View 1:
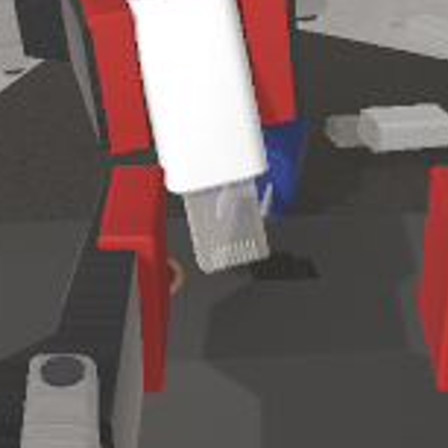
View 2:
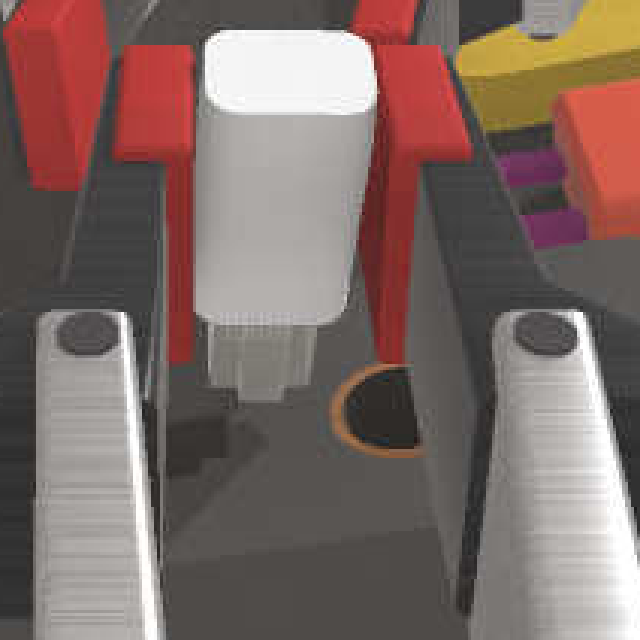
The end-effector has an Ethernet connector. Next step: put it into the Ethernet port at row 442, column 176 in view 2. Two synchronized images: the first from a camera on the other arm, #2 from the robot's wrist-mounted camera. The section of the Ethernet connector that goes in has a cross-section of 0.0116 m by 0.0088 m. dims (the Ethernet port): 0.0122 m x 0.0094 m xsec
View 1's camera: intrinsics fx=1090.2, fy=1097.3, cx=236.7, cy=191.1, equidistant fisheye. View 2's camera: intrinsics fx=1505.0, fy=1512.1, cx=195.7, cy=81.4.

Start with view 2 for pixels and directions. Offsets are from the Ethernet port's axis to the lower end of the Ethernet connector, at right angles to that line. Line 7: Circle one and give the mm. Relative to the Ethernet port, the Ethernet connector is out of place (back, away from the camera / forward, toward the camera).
Back, away from the camera, 3.4 mm
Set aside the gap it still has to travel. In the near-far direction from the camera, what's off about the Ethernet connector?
It's too far from the camera.
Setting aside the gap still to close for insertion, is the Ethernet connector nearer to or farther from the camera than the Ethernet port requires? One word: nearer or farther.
farther
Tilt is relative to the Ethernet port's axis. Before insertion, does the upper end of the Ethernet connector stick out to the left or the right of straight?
right
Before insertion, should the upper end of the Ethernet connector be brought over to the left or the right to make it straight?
left
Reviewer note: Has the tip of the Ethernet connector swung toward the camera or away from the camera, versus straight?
The tip has swung 17° away from the camera.
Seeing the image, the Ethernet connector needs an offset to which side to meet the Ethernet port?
The left
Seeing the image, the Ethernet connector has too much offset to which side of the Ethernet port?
The right
